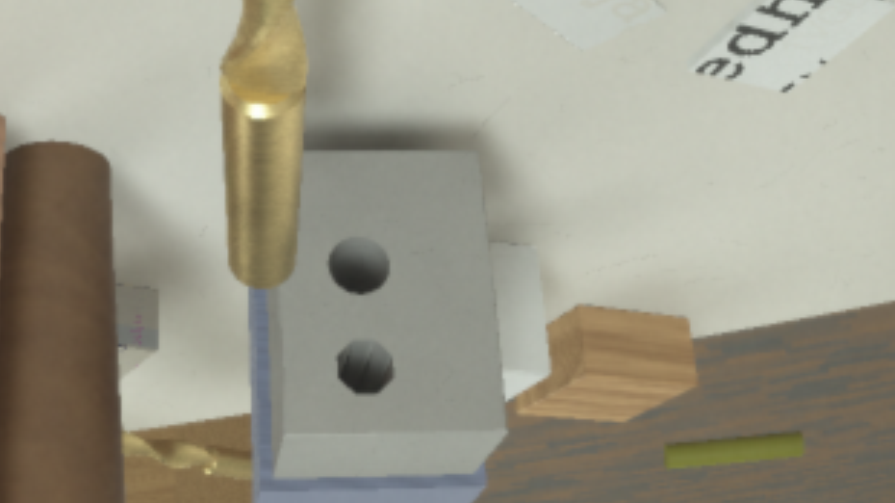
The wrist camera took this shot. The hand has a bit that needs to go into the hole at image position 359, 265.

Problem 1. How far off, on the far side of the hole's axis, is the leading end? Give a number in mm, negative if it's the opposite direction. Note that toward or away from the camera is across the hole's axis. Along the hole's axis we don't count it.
-14.9
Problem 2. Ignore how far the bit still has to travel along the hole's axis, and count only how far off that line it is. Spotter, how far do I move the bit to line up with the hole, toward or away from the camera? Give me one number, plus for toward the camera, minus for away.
-14.9 mm
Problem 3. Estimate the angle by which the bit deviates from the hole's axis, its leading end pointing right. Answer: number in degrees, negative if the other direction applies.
3
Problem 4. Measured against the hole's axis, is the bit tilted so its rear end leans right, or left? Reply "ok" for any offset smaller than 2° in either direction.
Left
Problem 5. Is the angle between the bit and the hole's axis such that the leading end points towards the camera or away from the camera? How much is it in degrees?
2° towards
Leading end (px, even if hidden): (262,261)
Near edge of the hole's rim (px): (353,293)
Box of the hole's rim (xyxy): [328, 237, 389, 294]
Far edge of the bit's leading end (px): (267,237)
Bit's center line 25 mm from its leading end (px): (262,177)
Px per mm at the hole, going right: 5.8
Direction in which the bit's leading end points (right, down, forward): [0.07, 0.42, 0.91]
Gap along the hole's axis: 27.0 mm
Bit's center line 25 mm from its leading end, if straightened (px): (271,185)
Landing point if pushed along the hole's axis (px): (254,325)
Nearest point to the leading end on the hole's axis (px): (379,195)
